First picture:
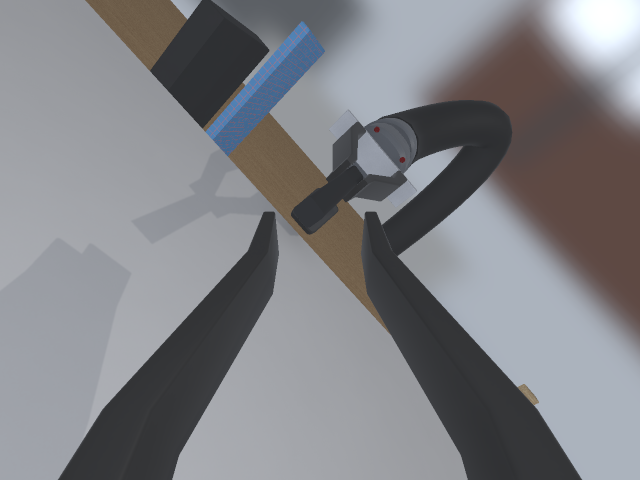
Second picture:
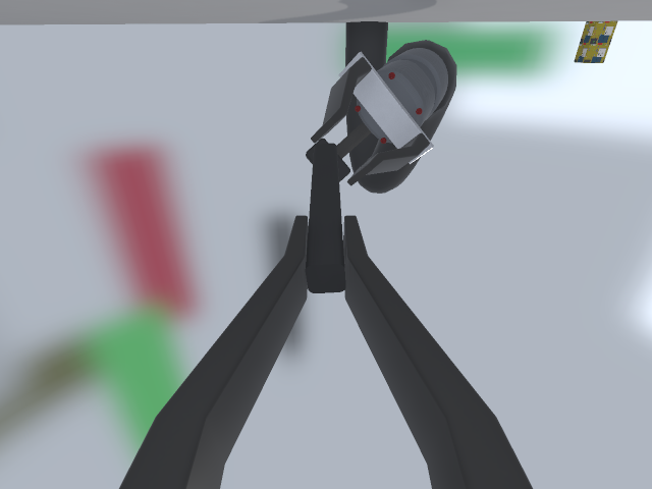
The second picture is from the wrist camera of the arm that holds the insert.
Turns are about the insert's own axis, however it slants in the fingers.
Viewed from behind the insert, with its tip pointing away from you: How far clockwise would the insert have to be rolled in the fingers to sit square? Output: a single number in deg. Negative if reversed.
5

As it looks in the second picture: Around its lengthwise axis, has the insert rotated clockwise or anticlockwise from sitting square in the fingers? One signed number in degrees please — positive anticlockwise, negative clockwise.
5

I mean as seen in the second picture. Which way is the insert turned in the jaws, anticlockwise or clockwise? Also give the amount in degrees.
anticlockwise, 5 deg

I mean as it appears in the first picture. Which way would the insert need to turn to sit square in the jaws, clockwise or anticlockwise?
anticlockwise

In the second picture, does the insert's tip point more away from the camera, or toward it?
away
